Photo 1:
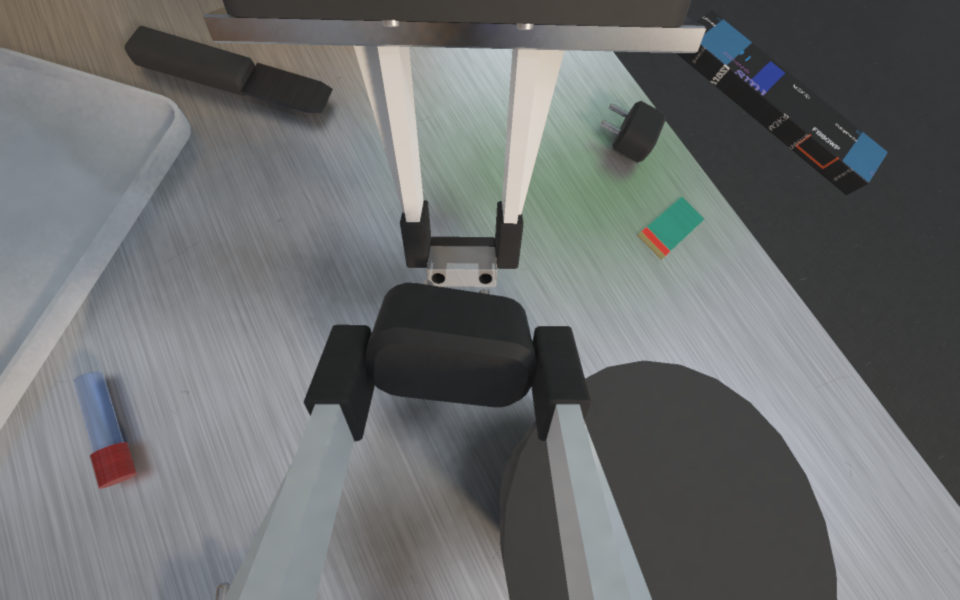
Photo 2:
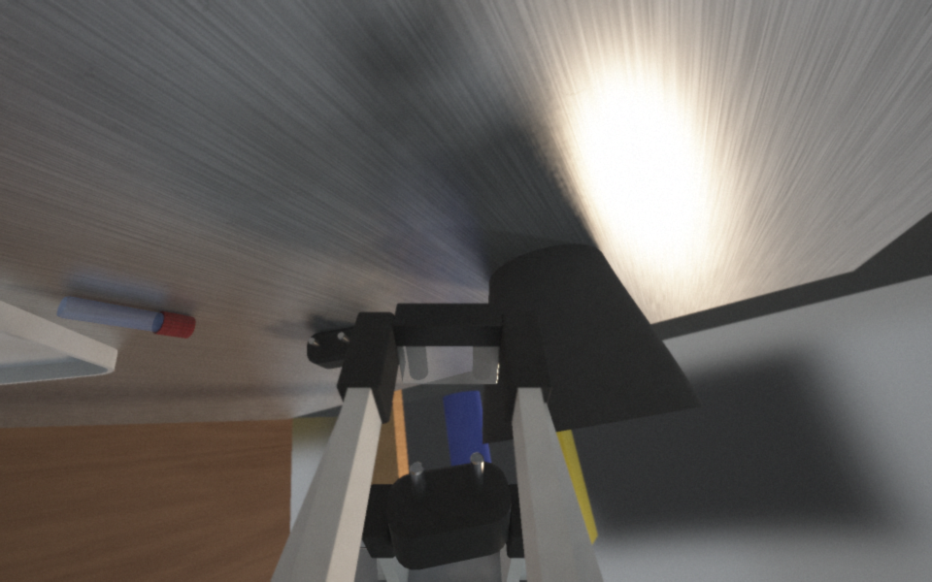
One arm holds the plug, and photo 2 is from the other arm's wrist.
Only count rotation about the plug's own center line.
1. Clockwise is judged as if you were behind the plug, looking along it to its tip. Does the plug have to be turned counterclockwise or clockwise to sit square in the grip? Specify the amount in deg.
counterclockwise, 10°
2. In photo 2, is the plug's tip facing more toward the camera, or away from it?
toward
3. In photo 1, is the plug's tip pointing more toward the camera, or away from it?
away
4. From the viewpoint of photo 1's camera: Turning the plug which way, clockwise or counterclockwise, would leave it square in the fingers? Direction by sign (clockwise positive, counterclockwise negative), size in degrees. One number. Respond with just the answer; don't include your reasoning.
-10
